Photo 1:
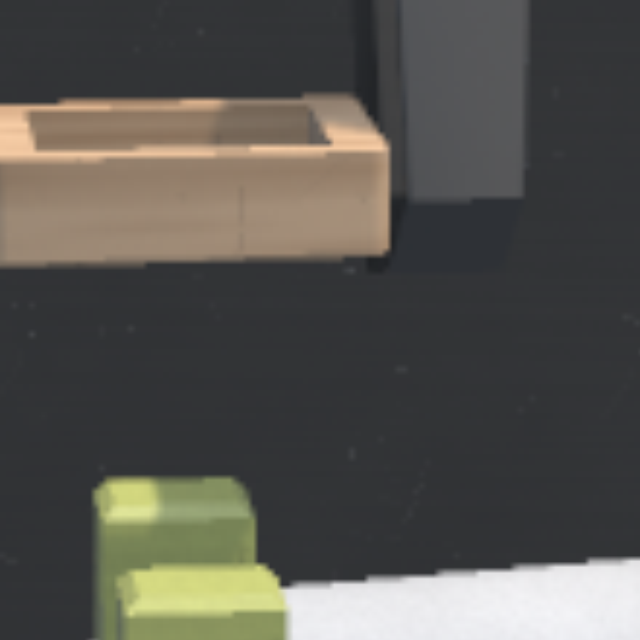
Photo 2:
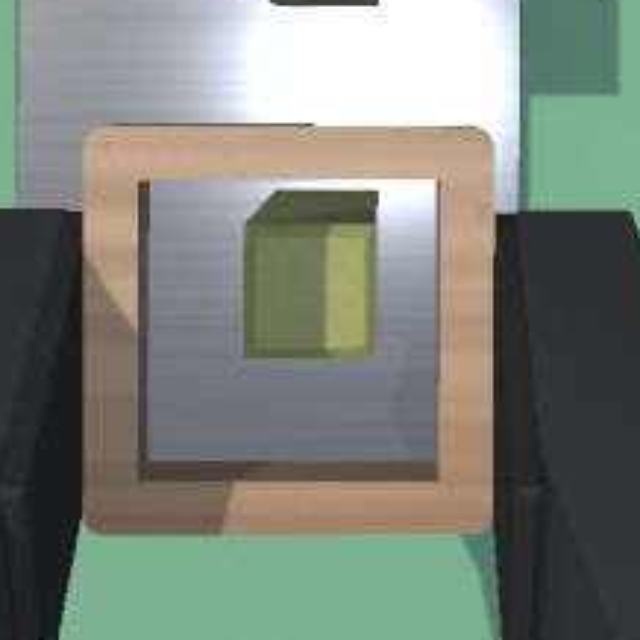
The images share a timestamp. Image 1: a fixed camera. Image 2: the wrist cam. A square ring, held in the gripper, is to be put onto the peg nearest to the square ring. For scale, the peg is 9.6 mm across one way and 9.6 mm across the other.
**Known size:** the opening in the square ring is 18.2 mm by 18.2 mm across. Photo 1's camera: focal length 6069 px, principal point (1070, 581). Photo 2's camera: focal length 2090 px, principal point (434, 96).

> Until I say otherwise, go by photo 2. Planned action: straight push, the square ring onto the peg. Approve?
Yes. It's lined up and straight, so slide it straight on.
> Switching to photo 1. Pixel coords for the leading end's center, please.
(178, 230)
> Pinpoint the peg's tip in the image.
(173, 491)
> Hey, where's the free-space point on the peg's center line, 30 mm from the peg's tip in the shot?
(166, 24)
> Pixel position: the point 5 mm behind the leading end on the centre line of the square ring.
(176, 152)
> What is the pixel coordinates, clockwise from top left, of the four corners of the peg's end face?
(108, 480), (231, 477), (240, 502), (114, 505)
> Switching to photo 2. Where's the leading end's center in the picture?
(292, 318)
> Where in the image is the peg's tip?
(310, 292)
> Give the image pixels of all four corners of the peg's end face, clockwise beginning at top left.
(255, 237), (365, 237), (365, 348), (254, 348)
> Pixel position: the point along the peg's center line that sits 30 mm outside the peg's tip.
(293, 347)
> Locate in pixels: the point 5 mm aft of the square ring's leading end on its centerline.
(290, 327)
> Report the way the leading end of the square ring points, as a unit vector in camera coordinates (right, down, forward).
[-0.04, -0.01, 1.00]
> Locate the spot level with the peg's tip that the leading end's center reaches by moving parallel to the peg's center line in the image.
(302, 291)
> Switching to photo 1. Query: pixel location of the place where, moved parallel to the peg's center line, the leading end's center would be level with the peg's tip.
(182, 491)
